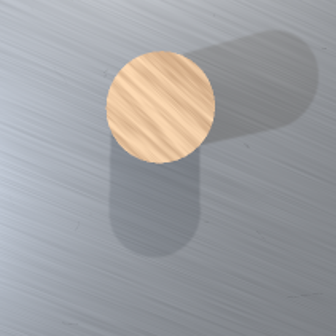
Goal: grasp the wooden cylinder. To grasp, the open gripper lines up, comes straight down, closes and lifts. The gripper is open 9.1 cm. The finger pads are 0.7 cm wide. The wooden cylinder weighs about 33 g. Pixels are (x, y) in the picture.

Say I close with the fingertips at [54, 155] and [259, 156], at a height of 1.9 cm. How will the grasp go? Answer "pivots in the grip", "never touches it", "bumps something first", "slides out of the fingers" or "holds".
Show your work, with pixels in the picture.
Way in: clear.
The fingers overlap it by 2.0 cm from their tips.
They meet a corner or a slope.
That's too steep for friction to hold.
Answer: slides out of the fingers
